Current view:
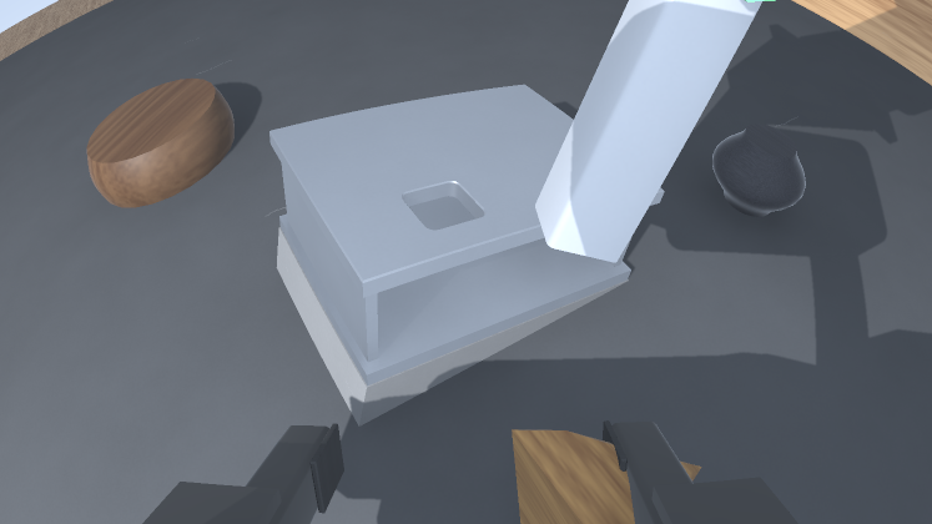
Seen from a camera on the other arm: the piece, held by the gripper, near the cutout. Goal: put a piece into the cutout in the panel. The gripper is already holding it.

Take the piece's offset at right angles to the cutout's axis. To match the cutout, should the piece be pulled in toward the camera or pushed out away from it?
Pushed out

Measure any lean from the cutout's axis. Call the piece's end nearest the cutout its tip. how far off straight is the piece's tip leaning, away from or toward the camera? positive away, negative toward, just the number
-7°

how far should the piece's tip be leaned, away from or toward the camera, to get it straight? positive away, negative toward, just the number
+7°

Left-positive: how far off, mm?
-28.1 mm

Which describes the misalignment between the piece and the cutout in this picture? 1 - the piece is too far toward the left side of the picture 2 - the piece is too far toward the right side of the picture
2

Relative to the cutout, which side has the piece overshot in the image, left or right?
Right

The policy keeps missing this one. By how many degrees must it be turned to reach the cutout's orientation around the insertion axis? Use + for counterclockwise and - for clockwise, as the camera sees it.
28°

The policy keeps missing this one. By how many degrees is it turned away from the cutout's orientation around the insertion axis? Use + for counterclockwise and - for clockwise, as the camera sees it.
-28°

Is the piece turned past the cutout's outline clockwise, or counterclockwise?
clockwise

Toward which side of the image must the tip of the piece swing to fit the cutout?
Right

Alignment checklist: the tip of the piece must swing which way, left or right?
right
